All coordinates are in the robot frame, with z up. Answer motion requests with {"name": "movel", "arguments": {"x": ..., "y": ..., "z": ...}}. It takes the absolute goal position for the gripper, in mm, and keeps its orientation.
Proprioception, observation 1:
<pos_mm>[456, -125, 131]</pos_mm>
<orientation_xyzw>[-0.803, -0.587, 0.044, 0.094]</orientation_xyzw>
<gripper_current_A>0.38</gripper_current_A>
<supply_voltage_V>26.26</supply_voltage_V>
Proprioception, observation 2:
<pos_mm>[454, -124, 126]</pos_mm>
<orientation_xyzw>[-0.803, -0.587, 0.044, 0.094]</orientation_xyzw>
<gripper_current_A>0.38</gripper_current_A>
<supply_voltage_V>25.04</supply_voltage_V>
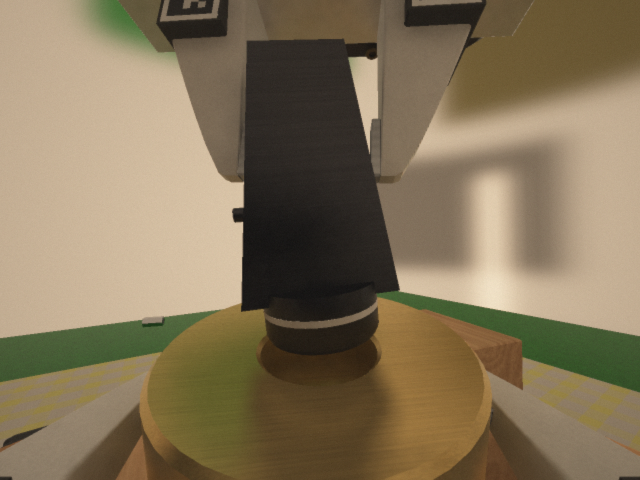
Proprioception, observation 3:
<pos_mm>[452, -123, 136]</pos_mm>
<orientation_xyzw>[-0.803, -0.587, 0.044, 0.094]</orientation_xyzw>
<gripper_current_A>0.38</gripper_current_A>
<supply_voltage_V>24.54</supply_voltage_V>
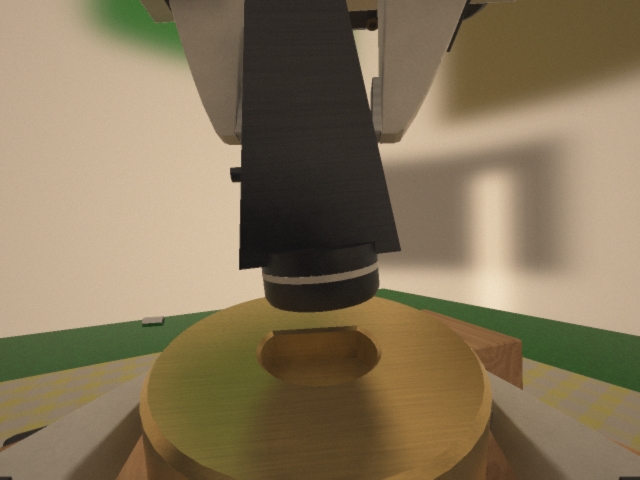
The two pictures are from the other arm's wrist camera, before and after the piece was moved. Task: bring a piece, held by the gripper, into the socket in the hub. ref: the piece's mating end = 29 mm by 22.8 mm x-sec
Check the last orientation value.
[-0.803, -0.587, 0.044, 0.094]

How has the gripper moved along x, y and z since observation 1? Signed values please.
[-4, 2, 5]
